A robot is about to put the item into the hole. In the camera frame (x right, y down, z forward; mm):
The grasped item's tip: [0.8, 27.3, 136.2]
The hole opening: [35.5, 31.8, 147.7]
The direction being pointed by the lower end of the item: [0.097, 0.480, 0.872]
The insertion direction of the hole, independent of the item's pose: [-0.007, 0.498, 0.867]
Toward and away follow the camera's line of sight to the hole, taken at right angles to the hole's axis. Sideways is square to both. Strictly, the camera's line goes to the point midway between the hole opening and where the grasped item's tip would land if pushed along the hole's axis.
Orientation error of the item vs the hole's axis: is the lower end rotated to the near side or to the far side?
Far side
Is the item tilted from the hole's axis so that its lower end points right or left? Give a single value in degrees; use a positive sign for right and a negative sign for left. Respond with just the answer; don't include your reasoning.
+5
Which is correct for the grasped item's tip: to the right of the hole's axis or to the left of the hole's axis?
Left
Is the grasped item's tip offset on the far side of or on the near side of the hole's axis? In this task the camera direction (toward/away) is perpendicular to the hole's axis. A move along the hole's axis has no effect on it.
Near side
